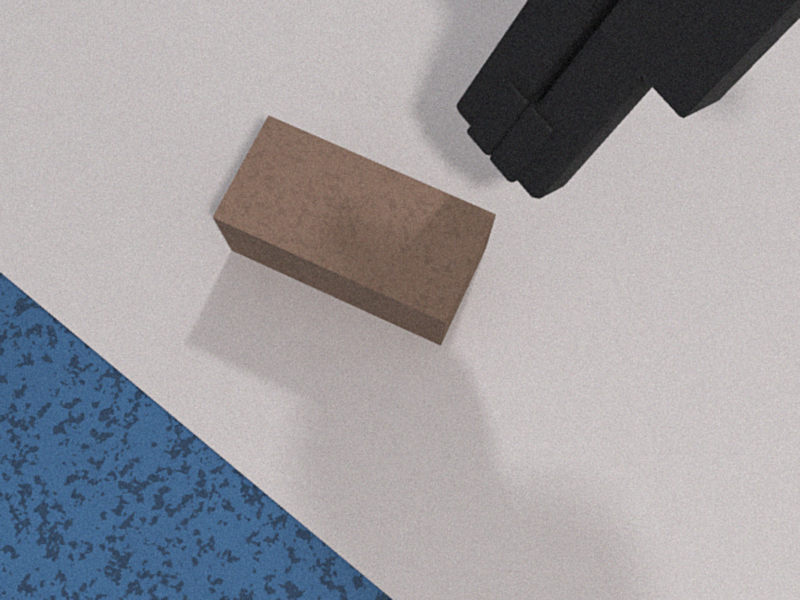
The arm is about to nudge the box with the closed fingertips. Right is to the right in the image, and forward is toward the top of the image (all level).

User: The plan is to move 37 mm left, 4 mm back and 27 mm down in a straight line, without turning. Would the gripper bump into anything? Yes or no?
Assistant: Yes
